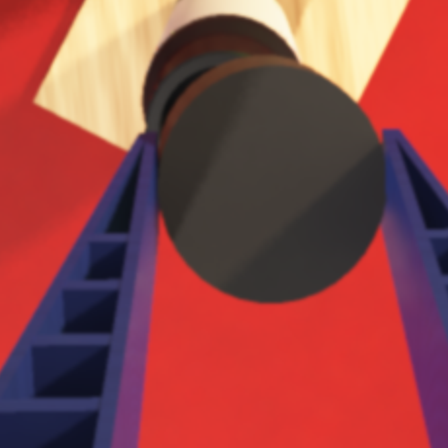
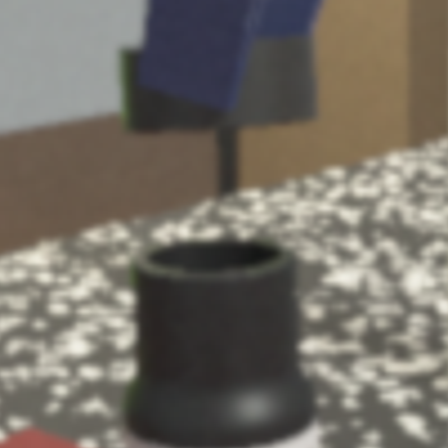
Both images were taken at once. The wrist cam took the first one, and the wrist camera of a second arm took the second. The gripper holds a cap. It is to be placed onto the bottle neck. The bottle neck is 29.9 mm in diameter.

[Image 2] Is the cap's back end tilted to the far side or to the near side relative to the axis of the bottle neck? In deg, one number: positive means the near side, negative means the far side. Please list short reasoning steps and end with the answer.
If it were straight, the cap would be seen about 81° from end-on
It's seen about 87° from end-on
Its back end leans 87 - 81 = 6° to the far side, so its leading end points to the near side
=> -6
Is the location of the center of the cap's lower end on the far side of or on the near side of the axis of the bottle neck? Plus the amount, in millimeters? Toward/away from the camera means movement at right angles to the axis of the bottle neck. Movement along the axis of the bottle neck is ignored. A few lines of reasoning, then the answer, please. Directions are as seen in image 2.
Image 2: leading end at (221, 124), bottle neck at (213, 254)
Image 1: leading end at (262, 163), bottle neck at (224, 131)
Let g be the gap along the axis, d the offset away from image 2's camera, and s the offset to the right in image 2
s ≈ 2.1 mm
In image 2 it looks 23.1 mm out along the axis: 0.97 g + 0.25 d = 23.1
In image 1 it looks 6.6 mm across the axis (right is positive): 0.92 d + 0.38 s = 6.6
Solving: g = 22.2 mm, d = 6.3 mm
=> far side, 6.3 mm
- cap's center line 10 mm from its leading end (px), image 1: (270, 176)
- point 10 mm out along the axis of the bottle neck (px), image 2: (212, 199)
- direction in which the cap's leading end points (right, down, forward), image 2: [0.06, 0.99, 0.12]
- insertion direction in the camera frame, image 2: [0.02, 0.98, 0.22]
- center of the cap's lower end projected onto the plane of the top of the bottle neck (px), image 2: (225, 246)
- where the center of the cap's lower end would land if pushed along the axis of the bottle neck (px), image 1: (259, 130)
